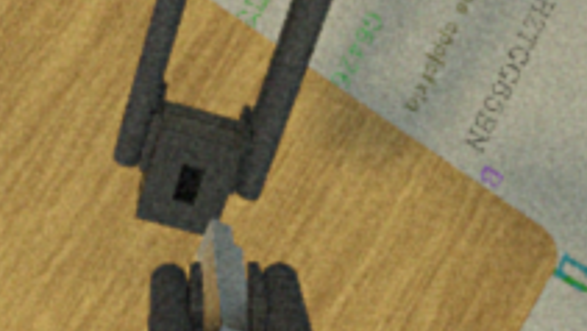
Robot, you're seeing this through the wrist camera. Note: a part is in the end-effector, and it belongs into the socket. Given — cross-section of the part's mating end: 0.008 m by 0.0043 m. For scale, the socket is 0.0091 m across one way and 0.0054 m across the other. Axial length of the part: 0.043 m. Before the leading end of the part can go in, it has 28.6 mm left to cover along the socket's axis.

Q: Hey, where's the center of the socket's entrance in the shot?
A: (188, 184)
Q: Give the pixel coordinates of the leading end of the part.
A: (213, 238)
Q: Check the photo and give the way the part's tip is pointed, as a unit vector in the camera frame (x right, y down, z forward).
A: [-0.04, -0.31, 0.95]
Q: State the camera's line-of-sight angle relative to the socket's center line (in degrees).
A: 20
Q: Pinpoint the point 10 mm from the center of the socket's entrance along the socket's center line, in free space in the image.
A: (188, 200)
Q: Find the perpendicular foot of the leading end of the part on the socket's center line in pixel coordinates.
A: (189, 233)
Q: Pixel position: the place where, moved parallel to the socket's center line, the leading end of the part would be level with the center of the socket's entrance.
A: (210, 189)
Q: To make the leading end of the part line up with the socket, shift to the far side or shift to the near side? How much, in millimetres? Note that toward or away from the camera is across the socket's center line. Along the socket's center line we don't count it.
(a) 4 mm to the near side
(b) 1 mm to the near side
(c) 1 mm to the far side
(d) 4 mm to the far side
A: b
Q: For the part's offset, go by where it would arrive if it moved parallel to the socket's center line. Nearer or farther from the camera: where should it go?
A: nearer
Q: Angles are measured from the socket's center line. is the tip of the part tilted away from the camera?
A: no
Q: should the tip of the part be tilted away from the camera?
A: yes
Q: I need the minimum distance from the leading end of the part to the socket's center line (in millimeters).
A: 5
